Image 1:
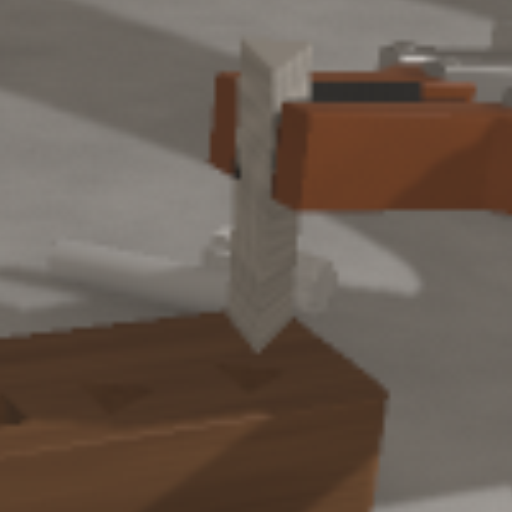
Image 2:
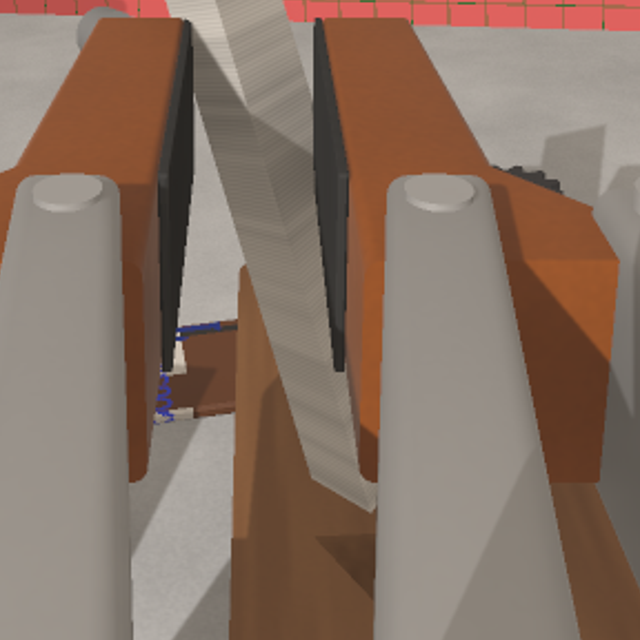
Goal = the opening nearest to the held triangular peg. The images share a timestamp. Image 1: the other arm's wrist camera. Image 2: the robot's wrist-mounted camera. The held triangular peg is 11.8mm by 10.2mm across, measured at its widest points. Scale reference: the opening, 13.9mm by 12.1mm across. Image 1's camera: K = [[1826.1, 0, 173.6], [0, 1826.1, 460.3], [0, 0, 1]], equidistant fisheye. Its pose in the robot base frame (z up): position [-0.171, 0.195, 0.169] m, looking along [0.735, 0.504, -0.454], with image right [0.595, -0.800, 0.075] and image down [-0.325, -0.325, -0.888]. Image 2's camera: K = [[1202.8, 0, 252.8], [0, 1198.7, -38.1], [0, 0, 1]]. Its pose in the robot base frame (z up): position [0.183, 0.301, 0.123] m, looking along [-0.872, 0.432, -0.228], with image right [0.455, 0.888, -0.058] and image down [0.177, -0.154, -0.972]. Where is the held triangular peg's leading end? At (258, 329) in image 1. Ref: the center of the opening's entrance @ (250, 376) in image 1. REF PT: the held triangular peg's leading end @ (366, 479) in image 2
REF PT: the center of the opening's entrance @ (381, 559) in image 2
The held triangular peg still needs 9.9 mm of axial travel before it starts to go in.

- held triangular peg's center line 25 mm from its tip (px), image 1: (265, 217)
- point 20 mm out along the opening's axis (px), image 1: (260, 275)
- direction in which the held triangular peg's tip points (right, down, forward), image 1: [-0.02, 0.72, 0.69]
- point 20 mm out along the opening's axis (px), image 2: (374, 391)
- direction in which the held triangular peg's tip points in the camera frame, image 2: [0.29, 0.96, 0.05]
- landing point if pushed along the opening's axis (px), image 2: (370, 560)
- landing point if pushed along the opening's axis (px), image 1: (253, 378)
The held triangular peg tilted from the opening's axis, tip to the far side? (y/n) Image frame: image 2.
no
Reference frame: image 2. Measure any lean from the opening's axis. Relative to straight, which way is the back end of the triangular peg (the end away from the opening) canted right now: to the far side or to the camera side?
Far side
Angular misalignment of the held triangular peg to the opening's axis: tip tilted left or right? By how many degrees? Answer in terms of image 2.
14.1 deg right
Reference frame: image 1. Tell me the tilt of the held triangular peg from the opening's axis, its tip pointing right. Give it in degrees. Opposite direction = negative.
1.6
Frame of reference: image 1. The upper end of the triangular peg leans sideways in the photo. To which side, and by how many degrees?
Left, 1.6°
